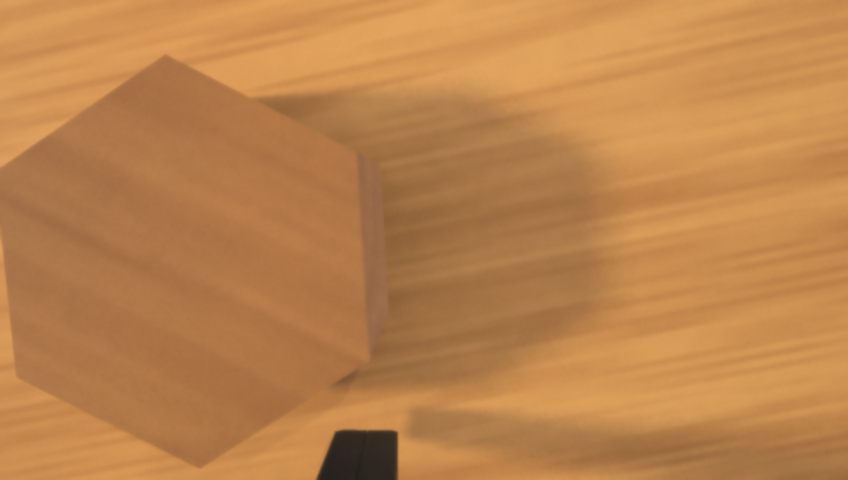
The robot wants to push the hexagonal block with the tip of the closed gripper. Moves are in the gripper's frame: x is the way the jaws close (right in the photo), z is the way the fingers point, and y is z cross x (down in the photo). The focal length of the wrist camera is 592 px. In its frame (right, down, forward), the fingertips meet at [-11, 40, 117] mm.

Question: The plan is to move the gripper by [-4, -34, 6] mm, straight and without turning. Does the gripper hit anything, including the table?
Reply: Yes.

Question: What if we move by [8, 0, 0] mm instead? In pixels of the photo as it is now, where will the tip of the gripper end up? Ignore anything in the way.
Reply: [406, 442]
